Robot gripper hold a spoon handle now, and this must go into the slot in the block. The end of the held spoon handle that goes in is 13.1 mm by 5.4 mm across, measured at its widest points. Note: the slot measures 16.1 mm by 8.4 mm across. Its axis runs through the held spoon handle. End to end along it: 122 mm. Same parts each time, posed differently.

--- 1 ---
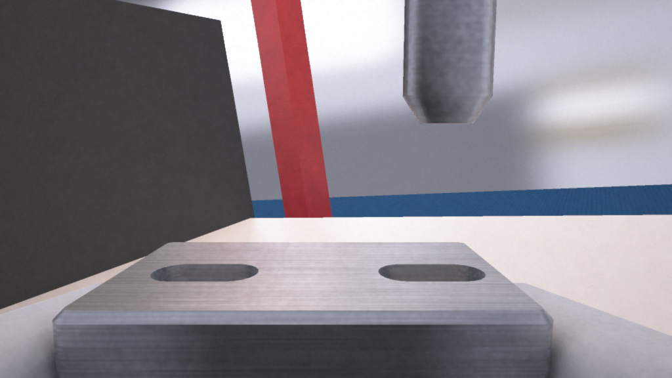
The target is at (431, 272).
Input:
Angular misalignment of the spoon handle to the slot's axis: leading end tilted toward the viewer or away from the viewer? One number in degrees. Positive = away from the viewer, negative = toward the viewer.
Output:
0
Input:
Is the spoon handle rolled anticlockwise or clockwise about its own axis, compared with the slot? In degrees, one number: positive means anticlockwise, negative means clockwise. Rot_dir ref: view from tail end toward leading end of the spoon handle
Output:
-2
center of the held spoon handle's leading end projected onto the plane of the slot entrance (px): (441, 269)
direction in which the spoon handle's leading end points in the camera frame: [0.00, 0.99, 0.12]

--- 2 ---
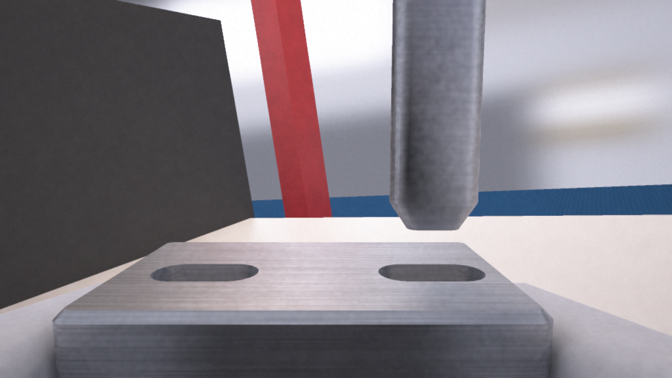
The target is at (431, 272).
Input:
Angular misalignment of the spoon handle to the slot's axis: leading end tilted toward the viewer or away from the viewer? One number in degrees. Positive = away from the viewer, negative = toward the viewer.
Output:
0
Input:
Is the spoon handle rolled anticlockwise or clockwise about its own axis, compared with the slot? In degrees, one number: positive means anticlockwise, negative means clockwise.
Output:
0
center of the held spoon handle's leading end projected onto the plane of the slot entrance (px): (431, 272)
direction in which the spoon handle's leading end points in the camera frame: [0.00, 0.99, 0.12]

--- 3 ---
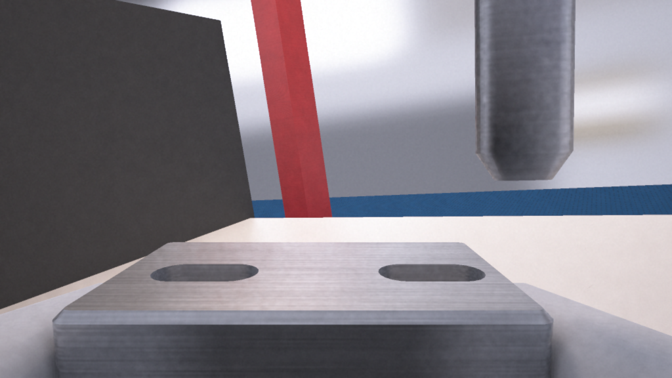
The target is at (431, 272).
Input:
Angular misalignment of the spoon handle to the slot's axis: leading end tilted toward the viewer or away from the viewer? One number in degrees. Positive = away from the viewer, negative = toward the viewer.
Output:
-1
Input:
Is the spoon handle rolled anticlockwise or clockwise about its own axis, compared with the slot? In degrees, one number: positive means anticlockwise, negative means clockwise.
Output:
-11
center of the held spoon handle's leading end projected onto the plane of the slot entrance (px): (517, 275)
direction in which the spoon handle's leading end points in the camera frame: [0.04, 1.00, 0.09]

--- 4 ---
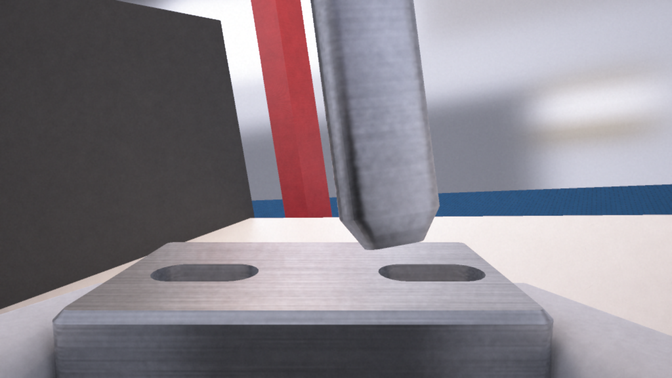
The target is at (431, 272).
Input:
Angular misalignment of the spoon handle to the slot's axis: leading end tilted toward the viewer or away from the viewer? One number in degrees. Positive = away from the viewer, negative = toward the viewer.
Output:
-4
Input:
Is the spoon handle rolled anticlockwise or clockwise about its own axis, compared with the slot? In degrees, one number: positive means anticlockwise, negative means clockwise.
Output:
15
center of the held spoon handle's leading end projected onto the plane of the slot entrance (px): (393, 298)
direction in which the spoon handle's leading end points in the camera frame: [0.13, 0.99, 0.03]

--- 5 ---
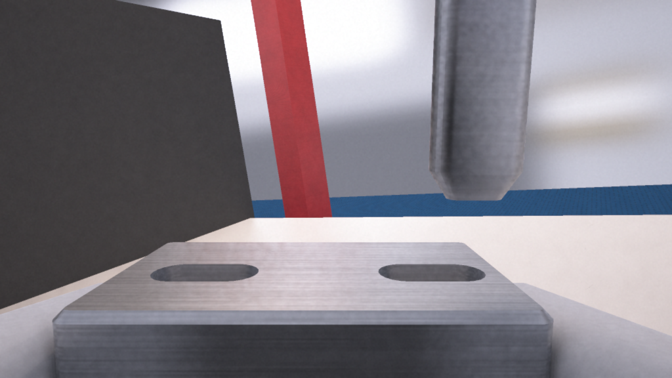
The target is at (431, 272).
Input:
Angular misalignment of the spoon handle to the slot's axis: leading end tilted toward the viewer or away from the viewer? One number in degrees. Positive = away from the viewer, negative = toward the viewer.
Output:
3
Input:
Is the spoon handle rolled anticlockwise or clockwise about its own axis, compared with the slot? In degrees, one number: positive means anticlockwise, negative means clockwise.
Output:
0
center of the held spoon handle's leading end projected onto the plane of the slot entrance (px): (470, 277)
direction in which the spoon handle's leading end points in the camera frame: [0.00, 0.98, 0.18]

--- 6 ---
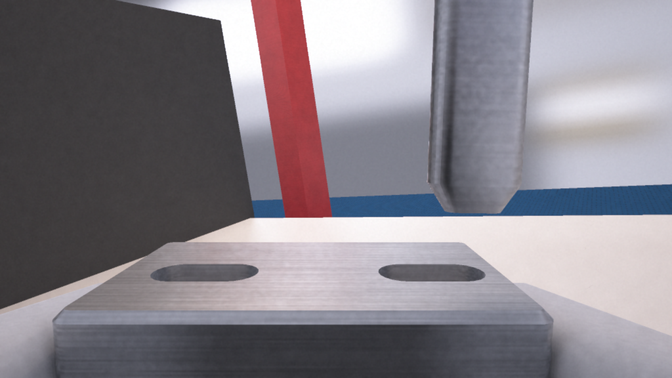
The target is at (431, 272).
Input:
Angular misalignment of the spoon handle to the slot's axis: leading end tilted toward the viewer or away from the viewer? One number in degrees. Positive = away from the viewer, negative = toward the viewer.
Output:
-1
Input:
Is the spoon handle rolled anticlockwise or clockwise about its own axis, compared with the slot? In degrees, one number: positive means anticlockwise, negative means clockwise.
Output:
3
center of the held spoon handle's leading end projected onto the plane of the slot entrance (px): (469, 280)
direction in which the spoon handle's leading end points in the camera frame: [-0.02, 0.99, 0.10]

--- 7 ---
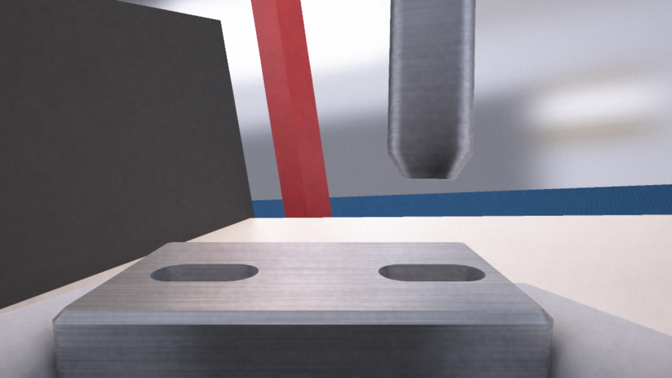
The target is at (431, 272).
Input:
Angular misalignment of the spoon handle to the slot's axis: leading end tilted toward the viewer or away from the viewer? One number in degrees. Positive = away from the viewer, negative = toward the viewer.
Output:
-9
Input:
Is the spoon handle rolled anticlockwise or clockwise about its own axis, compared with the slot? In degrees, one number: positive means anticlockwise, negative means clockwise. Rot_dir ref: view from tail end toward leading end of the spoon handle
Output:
-14
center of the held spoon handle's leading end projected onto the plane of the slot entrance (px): (426, 267)
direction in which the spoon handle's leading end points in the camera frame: [-0.03, 1.00, -0.03]

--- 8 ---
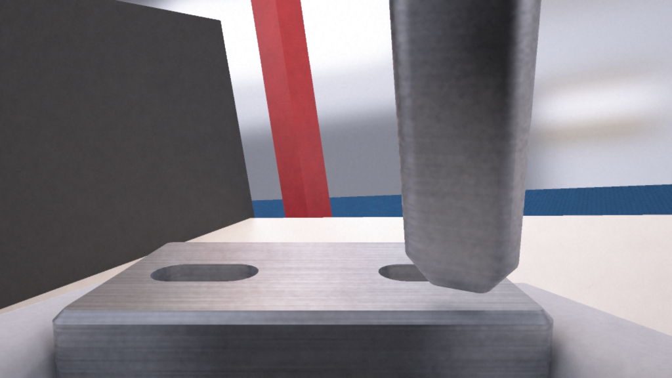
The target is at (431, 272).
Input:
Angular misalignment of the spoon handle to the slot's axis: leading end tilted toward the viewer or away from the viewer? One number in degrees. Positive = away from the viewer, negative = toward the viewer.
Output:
21
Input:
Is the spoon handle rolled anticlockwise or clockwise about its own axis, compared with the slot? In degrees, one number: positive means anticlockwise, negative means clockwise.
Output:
-25
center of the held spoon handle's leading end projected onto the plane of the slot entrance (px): (458, 303)
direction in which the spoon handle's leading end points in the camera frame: [0.13, 0.88, 0.45]
